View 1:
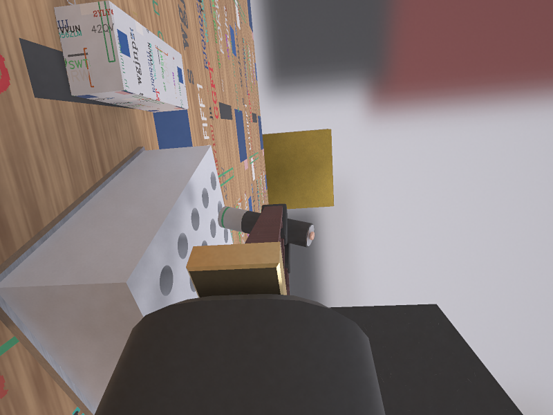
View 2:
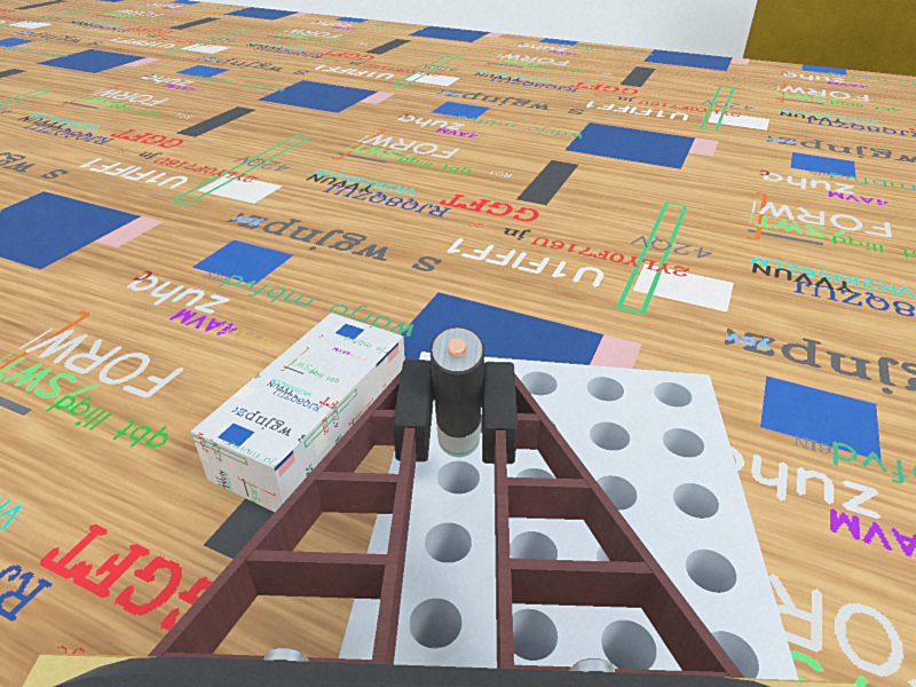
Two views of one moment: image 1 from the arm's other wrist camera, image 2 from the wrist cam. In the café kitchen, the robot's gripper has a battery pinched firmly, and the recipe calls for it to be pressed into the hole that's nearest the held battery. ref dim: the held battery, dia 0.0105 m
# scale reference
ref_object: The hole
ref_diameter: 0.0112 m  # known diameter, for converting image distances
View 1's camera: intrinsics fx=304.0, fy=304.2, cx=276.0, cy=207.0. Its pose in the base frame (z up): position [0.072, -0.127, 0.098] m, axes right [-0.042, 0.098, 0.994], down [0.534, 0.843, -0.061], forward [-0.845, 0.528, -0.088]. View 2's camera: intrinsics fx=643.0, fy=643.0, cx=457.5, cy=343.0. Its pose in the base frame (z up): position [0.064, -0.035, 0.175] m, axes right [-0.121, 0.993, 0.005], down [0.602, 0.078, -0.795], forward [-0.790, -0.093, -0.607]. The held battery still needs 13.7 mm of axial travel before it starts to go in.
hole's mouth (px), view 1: (195,219)
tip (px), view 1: (223,216)
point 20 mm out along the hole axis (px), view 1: (236,216)
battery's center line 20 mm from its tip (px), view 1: (260,224)
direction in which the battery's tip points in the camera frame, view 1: [-0.91, -0.17, 0.38]
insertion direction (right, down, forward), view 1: [-0.99, 0.06, 0.09]
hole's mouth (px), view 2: (458,477)
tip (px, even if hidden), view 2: (458,437)
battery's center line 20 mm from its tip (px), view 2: (458,403)
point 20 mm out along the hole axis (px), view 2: (458,421)
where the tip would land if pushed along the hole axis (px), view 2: (458,474)
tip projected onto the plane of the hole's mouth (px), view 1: (195,218)
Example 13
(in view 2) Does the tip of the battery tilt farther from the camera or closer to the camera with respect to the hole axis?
farther
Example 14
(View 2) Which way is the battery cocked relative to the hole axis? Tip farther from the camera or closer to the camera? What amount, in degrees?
22° farther
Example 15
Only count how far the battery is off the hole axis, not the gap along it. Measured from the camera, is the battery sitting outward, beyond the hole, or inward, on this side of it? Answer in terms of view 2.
Outward
